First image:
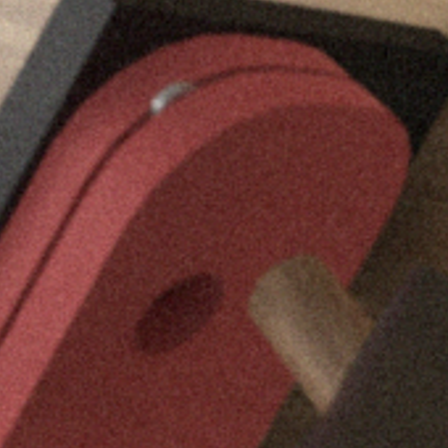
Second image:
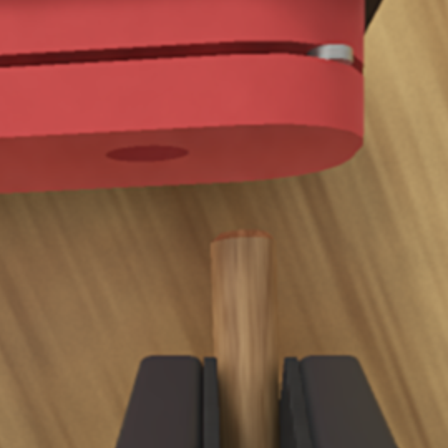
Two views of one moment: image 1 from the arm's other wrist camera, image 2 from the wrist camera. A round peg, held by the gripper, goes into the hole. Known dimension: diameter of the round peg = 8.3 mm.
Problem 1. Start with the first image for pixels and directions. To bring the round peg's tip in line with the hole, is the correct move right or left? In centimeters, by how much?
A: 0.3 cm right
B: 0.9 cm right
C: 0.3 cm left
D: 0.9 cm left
D
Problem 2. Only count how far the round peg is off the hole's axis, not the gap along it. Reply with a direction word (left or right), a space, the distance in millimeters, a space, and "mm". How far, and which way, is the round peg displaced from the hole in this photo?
right 9 mm
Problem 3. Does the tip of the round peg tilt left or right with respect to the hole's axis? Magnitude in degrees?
Right, 3°
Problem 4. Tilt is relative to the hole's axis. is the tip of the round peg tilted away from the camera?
yes
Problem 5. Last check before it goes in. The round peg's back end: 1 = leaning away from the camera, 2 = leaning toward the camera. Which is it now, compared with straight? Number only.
2
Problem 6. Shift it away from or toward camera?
Away
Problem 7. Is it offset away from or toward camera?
Toward
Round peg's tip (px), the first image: (281, 281)
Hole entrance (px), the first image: (180, 313)
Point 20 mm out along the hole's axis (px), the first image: (284, 441)
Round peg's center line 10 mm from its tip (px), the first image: (331, 345)
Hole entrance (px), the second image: (147, 154)
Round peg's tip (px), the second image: (243, 234)
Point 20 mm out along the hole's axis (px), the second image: (156, 316)
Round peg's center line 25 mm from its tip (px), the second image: (248, 430)
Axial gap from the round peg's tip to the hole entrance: 1.0 cm
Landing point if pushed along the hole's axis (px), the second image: (240, 148)
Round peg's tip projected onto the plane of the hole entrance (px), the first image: (228, 223)
